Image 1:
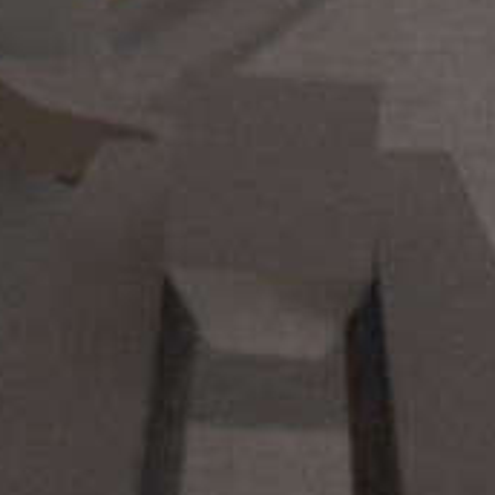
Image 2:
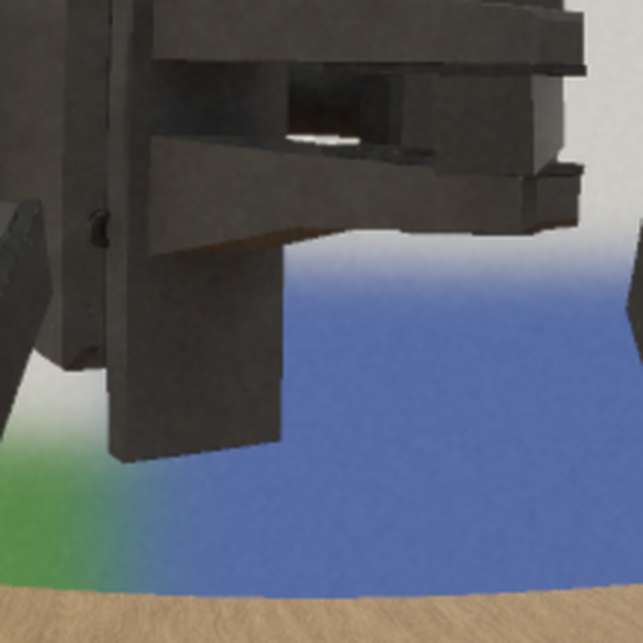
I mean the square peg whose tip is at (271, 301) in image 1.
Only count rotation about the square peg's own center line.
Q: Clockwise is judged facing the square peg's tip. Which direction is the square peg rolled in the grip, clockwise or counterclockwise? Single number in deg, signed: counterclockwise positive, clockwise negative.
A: 2

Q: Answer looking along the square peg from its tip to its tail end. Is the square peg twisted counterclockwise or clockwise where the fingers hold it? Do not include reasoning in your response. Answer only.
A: counterclockwise
